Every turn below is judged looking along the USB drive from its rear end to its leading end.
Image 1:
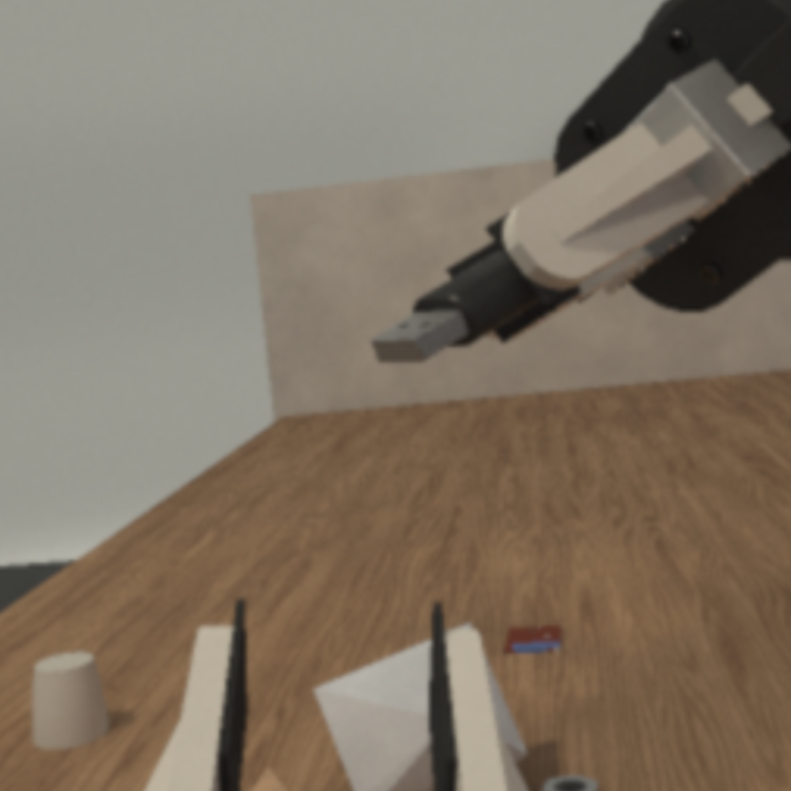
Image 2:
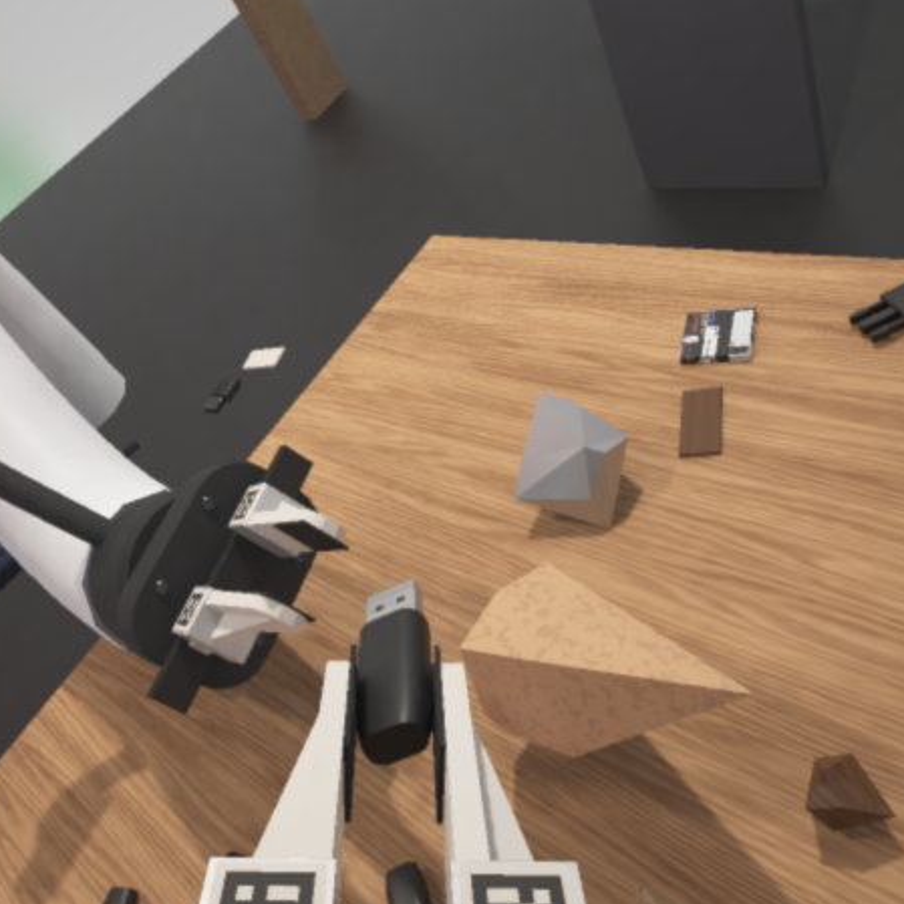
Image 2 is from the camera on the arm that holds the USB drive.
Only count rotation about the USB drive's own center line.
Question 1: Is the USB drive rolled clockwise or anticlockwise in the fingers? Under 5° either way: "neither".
Anticlockwise

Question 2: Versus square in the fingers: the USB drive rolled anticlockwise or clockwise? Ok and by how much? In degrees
Anticlockwise, 27.8°

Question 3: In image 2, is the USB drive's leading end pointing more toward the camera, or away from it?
Away
